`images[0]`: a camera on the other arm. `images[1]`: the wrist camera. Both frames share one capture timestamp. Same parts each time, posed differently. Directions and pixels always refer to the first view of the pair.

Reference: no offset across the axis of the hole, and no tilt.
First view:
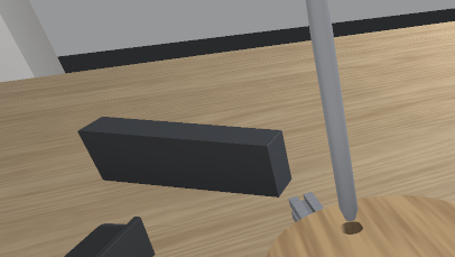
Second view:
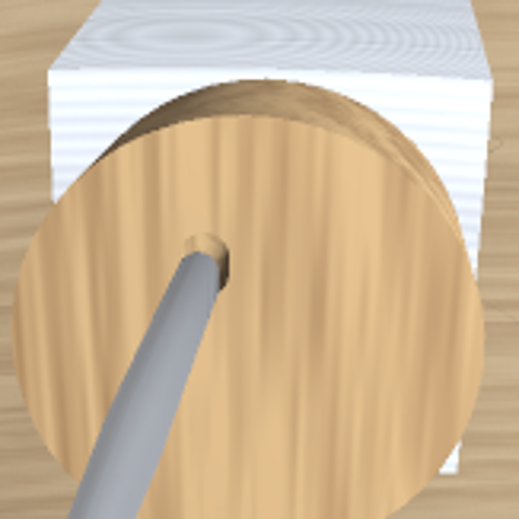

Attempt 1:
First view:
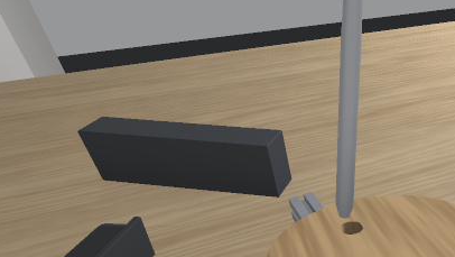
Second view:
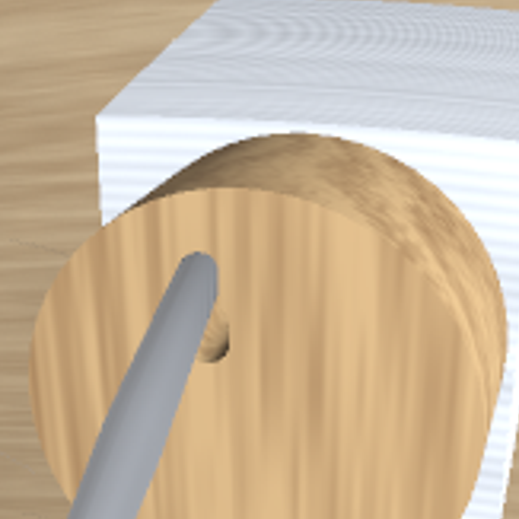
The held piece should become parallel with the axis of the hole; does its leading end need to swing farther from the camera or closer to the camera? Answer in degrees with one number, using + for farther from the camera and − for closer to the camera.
4
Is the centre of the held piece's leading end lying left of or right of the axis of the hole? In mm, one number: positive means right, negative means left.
-2.1
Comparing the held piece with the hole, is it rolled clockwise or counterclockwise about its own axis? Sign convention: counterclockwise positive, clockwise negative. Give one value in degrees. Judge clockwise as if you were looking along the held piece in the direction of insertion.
-1
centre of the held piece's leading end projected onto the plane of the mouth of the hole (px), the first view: (344, 216)
